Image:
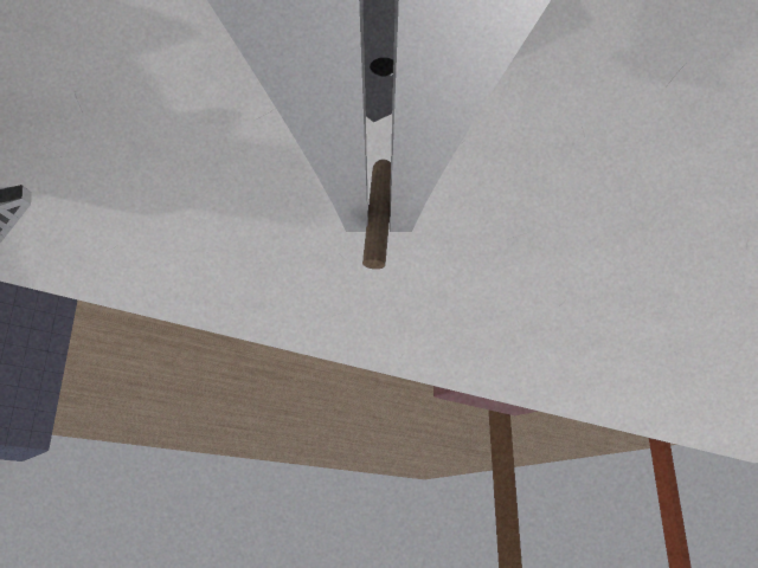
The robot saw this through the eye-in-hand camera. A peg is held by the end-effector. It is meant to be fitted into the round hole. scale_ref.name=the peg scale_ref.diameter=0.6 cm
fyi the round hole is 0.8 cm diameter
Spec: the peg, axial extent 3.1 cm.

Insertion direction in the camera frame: [0.00, -0.92, 0.40]
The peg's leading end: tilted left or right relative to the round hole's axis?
Right
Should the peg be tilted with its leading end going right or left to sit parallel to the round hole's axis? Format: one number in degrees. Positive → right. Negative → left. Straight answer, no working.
-5
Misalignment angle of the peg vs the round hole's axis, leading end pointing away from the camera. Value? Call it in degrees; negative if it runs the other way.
-1
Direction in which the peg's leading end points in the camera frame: [0.09, -0.92, 0.38]
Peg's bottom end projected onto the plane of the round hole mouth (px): (383, 66)
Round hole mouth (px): (383, 67)
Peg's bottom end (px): (384, 161)
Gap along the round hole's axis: 33.4 mm
